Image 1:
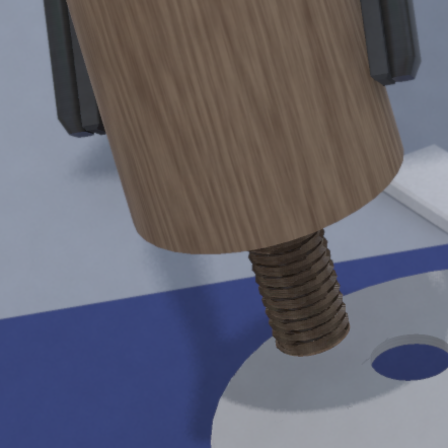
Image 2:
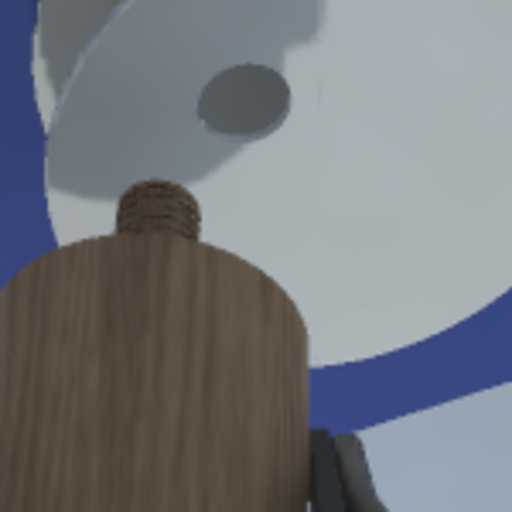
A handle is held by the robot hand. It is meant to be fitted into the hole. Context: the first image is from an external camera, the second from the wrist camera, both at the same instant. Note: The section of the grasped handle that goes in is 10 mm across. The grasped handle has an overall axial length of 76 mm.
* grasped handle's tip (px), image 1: (313, 336)
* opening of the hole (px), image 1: (412, 357)
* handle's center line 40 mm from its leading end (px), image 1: (228, 50)
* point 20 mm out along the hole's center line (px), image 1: (402, 223)
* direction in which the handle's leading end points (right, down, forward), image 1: [0.23, 0.86, 0.46]
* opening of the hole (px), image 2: (244, 104)
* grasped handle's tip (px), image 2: (158, 210)
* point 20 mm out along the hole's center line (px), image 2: (275, 221)
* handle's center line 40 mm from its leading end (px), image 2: (140, 488)
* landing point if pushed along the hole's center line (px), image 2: (150, 165)
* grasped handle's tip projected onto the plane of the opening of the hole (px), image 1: (319, 389)

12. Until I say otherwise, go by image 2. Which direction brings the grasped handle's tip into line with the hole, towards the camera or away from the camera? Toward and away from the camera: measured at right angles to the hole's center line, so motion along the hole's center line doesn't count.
towards

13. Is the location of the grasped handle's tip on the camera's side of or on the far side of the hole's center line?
far side

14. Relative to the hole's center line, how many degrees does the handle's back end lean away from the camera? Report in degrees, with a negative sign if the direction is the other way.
-2

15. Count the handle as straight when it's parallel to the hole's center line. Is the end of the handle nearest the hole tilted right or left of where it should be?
right

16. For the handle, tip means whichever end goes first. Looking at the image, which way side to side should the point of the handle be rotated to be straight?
Left

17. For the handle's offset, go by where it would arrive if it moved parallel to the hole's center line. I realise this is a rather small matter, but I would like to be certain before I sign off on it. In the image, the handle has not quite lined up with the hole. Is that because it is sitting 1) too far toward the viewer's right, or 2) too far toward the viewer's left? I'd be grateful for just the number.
2

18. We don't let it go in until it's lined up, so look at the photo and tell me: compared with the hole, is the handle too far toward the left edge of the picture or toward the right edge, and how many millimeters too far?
Toward the left edge, 12.3 mm
